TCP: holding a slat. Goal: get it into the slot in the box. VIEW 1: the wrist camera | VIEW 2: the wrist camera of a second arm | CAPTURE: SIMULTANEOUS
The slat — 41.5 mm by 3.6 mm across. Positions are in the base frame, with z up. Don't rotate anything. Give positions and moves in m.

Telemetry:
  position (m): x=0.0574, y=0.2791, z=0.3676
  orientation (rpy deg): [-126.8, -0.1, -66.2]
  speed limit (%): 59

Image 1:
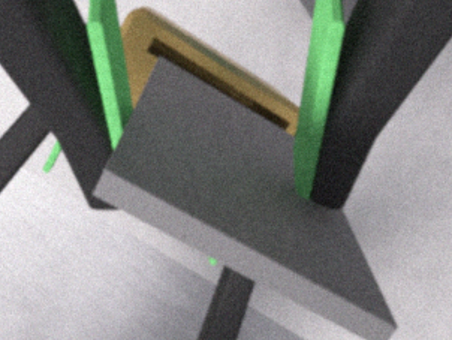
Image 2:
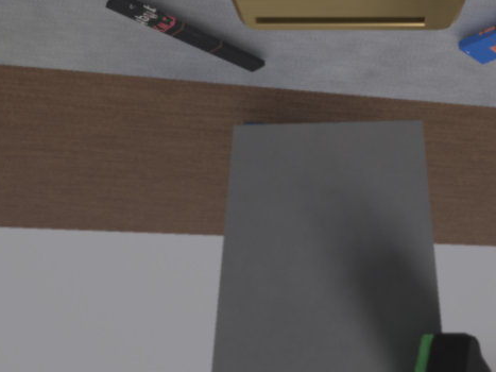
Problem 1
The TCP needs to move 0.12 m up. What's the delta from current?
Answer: x=0.0000, y=0.0000, z=0.1200
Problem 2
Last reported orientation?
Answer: [-126.8, -0.1, -66.2]
